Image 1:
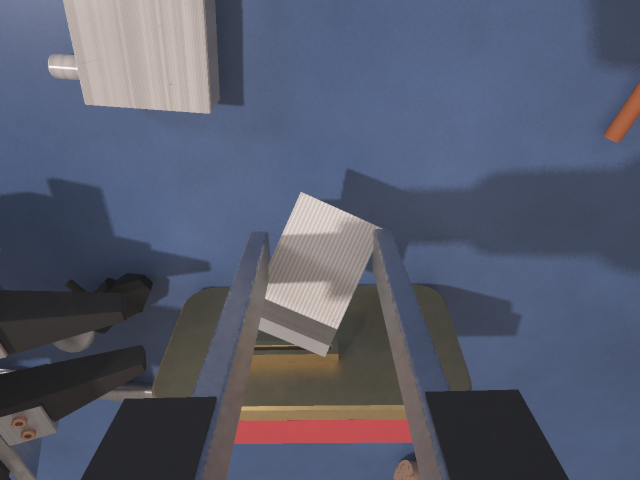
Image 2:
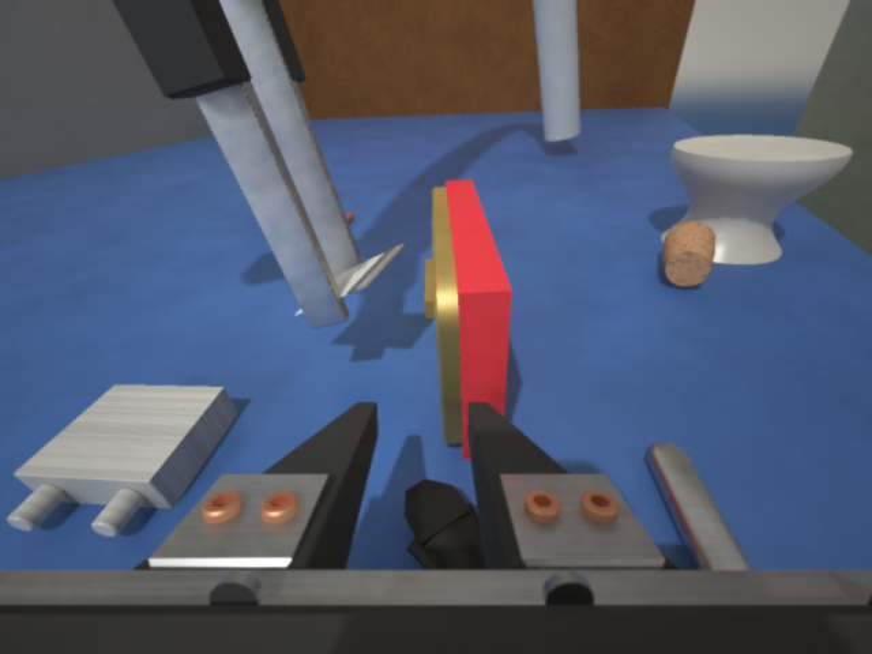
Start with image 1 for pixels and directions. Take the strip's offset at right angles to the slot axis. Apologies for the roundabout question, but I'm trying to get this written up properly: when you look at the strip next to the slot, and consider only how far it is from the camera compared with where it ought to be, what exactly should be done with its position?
Move it farther from the camera

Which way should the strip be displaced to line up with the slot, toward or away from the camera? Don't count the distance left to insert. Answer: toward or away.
away

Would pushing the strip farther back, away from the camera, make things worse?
No

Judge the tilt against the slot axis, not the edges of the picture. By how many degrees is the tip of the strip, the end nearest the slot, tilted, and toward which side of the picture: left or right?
29° to the left

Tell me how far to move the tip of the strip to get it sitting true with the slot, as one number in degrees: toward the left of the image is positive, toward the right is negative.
-29°

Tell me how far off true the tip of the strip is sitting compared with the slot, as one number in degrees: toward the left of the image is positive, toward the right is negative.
29°

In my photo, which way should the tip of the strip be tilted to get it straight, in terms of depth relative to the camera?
Away from the camera

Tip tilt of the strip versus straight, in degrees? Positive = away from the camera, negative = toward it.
-28°

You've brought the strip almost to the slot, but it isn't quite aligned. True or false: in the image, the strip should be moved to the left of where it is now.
False

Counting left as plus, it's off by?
1.7 mm

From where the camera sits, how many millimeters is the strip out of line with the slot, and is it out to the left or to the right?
1.7 mm, to the left
